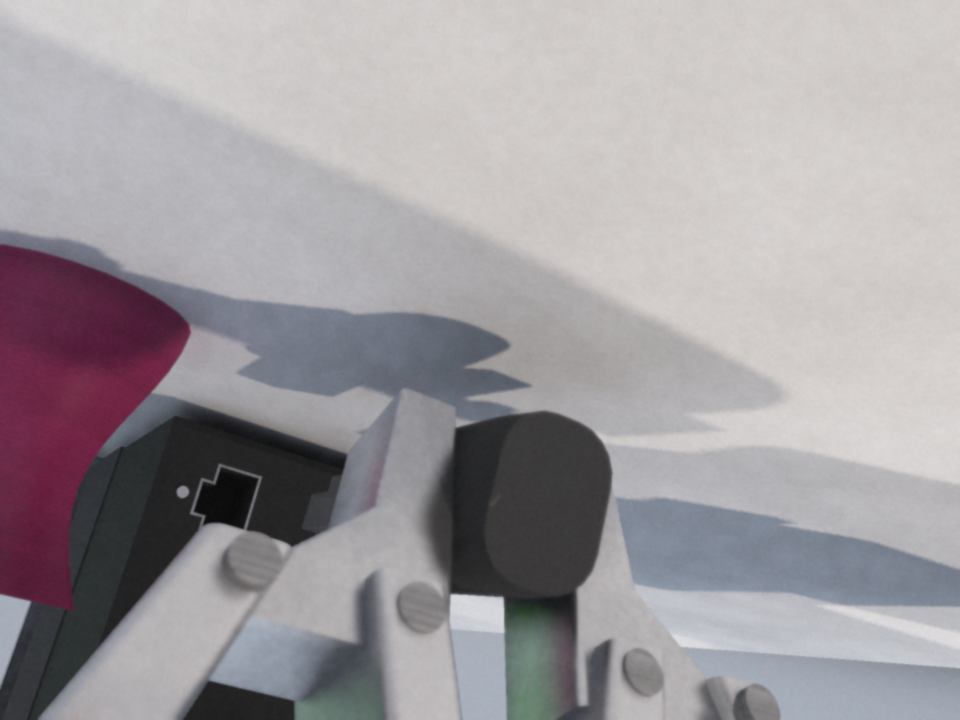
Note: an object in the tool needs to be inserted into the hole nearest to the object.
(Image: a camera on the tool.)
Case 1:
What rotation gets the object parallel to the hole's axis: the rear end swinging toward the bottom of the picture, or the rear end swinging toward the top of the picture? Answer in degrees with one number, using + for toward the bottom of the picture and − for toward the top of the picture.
-0.4
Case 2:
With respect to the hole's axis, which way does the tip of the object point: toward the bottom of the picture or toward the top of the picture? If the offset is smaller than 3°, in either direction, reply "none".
none
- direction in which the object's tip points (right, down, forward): [-0.49, 0.17, 0.86]
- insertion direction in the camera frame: [-0.47, 0.18, 0.86]
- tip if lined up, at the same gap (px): (302, 490)
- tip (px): (341, 522)
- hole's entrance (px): (229, 505)
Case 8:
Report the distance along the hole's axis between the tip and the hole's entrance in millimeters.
Unclear when looking along the axis: about 25 to 45 mm. A side view would settle it.
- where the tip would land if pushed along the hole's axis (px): (261, 531)
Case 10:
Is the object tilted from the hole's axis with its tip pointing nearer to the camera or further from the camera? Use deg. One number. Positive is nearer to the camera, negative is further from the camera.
0.9
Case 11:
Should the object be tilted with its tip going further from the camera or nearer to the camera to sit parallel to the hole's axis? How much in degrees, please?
0.9° further
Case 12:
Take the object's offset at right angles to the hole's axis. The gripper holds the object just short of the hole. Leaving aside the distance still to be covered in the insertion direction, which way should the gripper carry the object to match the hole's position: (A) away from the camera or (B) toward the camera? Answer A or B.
B
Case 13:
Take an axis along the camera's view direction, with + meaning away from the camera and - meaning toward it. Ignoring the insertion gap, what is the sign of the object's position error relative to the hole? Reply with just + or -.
+
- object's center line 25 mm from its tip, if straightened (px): (412, 514)
